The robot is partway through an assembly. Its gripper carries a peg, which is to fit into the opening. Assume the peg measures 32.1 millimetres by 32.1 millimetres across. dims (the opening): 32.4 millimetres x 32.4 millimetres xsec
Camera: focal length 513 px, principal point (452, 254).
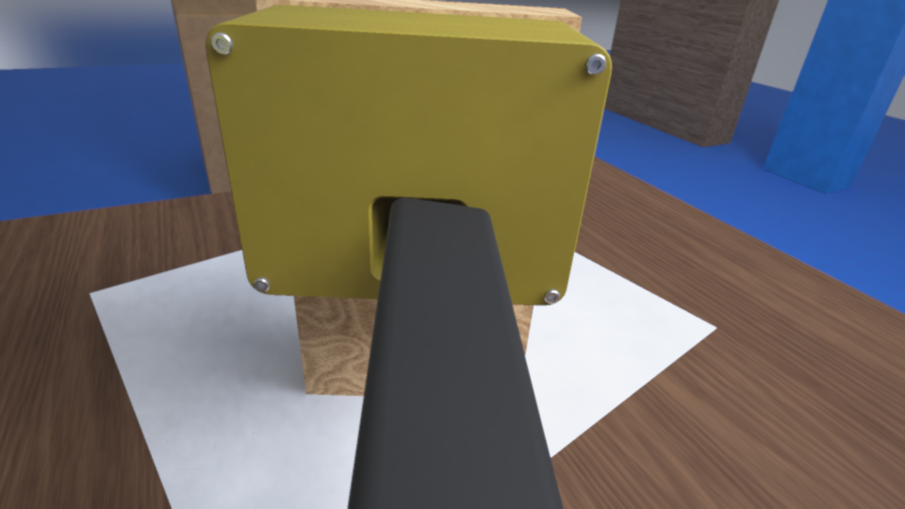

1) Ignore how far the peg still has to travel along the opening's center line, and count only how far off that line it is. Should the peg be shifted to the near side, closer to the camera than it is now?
No

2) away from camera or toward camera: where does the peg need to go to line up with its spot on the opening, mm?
away from camera, 4.4 mm

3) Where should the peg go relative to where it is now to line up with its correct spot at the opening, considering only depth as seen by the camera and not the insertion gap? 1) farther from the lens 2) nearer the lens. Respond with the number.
1

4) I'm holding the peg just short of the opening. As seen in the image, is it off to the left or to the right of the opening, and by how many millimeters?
To the right, 5.8 mm

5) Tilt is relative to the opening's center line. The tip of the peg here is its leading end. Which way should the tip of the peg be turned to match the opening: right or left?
Right

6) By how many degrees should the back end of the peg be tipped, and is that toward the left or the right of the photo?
2°, toward the left.

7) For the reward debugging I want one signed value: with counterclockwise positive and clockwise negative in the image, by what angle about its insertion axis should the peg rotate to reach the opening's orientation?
7°

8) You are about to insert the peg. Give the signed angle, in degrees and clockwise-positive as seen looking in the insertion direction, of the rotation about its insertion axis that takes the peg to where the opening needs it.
-7°

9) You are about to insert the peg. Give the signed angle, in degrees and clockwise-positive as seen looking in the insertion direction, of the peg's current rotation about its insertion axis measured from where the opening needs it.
+7°
